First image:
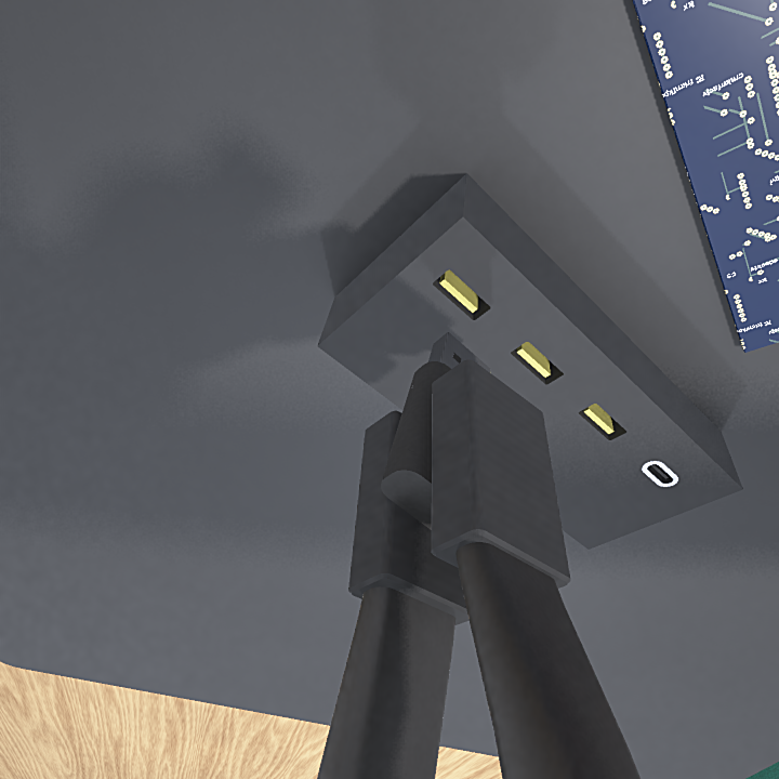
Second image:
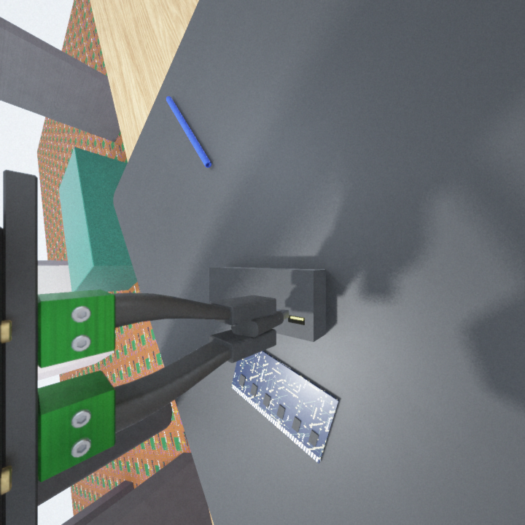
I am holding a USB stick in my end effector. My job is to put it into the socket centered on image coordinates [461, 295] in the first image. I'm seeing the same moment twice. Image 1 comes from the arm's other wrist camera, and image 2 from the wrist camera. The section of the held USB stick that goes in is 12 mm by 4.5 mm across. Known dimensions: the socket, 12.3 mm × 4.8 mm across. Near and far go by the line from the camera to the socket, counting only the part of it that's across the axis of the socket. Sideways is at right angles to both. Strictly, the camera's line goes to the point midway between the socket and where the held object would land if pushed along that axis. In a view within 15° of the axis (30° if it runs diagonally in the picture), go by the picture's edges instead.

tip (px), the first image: (462, 356)
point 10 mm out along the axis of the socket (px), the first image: (459, 325)
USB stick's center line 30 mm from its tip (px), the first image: (439, 462)
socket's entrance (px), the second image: (296, 320)
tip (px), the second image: (280, 312)
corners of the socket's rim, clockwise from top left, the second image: (288, 314), (304, 317), (304, 325), (288, 322)
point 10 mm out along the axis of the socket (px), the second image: (288, 323)
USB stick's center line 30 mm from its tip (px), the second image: (254, 323)
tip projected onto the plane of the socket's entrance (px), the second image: (287, 310)
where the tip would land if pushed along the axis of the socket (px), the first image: (464, 329)
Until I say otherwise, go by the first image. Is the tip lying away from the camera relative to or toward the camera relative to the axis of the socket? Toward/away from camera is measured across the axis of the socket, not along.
away
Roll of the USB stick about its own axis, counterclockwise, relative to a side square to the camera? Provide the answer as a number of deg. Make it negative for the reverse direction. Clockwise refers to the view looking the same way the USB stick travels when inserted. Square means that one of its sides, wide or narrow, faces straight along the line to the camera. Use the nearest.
-35
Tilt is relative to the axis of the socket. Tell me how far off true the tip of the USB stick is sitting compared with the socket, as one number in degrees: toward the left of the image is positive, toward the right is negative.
-5°
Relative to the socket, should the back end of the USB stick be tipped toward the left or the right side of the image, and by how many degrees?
Toward the right side, 5 degrees
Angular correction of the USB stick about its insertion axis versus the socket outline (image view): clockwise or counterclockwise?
clockwise
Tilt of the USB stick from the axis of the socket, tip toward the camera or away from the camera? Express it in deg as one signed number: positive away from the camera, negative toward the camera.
4
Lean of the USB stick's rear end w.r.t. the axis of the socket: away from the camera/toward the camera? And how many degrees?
toward, 4°
